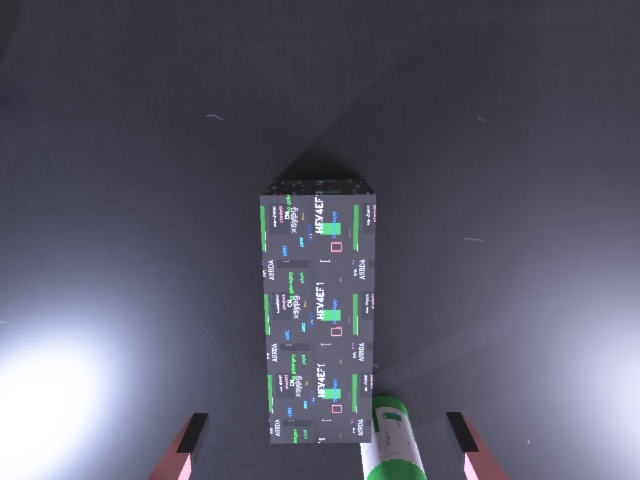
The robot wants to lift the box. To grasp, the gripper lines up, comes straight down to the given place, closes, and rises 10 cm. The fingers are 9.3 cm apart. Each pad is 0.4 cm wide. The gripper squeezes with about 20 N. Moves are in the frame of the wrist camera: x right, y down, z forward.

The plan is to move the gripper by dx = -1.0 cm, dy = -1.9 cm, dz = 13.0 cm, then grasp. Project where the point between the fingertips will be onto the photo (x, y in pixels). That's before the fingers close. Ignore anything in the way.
[308, 316]

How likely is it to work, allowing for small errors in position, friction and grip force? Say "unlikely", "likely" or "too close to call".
likely
